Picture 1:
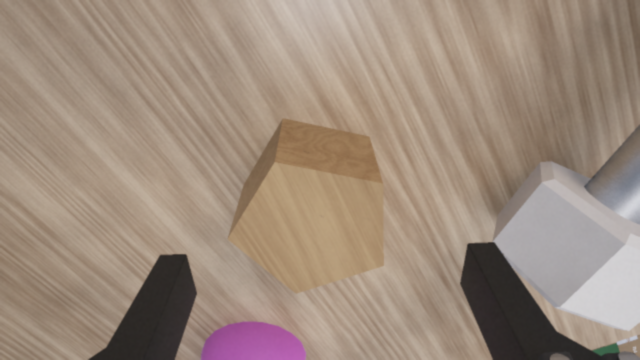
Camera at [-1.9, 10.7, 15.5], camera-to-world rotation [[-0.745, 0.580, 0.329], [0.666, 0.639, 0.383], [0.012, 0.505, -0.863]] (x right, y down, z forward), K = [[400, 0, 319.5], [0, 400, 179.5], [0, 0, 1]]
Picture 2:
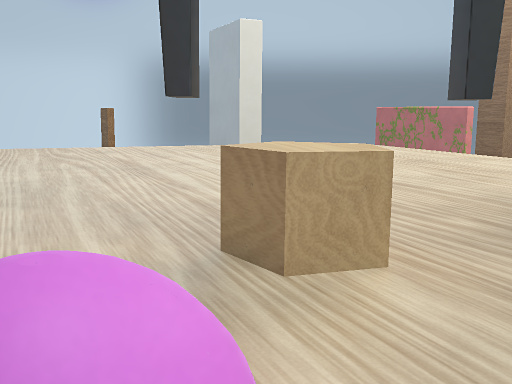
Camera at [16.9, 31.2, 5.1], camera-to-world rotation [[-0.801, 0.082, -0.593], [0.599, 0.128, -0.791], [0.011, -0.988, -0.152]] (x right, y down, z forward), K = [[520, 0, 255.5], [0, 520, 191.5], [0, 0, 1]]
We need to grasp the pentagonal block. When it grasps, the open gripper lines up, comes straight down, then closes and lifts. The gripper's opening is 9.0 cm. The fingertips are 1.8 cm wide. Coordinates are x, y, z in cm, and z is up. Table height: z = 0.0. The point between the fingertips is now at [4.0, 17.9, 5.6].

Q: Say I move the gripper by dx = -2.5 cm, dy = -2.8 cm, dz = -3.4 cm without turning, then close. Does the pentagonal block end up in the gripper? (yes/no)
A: no

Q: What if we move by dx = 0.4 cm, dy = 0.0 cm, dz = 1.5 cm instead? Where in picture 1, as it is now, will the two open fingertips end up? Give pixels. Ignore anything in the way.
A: [170, 316] and [466, 305]

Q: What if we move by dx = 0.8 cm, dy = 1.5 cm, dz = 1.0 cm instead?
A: [204, 334] and [476, 324]

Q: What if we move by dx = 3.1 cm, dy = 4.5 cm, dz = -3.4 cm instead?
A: [244, 307] and [433, 300]

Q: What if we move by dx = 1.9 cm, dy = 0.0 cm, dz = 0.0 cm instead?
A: [157, 302] and [416, 292]

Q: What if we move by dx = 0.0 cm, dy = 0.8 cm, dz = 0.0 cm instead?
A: [210, 287] and [475, 277]
